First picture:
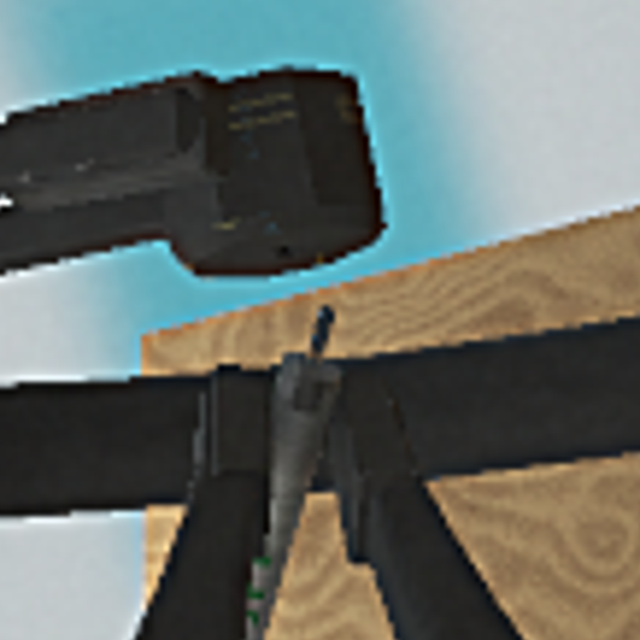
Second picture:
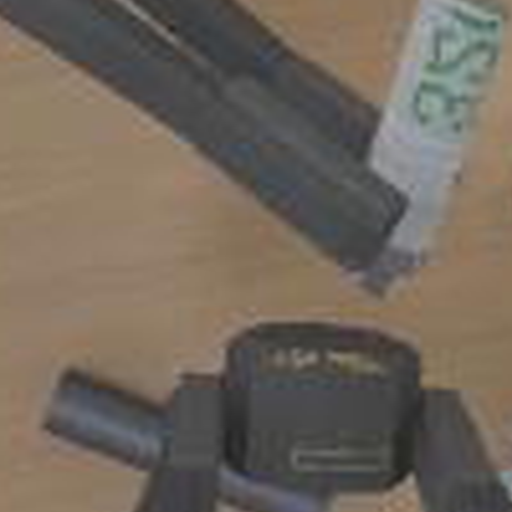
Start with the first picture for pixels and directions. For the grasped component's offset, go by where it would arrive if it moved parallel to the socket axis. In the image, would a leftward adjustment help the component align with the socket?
Yes

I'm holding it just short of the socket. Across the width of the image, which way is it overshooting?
To the right.

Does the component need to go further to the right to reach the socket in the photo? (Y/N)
N

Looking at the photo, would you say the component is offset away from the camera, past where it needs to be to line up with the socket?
Yes

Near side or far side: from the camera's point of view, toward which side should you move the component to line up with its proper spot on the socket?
Near side

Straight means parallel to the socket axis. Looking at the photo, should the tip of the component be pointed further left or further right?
It should be pointed further left.

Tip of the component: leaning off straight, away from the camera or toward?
Toward

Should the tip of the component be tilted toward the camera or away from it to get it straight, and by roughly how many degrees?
Away from the camera, 23°
